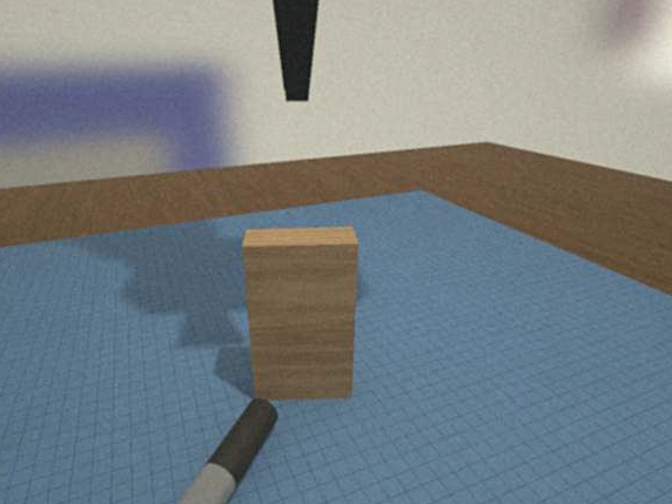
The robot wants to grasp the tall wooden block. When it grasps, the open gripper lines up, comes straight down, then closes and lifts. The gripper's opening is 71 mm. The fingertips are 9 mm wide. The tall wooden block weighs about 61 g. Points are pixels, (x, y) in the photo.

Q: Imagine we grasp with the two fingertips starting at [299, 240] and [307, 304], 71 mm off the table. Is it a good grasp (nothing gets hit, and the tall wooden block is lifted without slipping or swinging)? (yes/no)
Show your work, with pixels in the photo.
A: Way in: clear.
The fingers overlap it by 20 mm from their tips.
Width at the pads: 23 mm
Once gripped, the pads press on it head-on.
Weight: about 61 g
Center of mass: [301, 317], 2 mm horizontally from the middle of where it's gripped
The pads can hold that.
Answer: yes
